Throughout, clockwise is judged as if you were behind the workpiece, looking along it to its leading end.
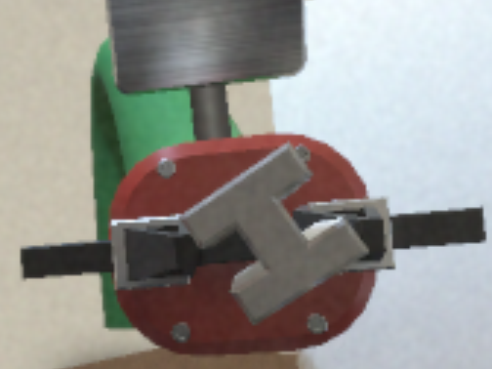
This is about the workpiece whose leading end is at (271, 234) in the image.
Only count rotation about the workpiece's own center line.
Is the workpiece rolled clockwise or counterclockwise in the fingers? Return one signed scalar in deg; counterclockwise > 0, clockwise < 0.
-29
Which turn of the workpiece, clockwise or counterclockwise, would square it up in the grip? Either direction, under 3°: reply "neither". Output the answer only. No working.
Counterclockwise
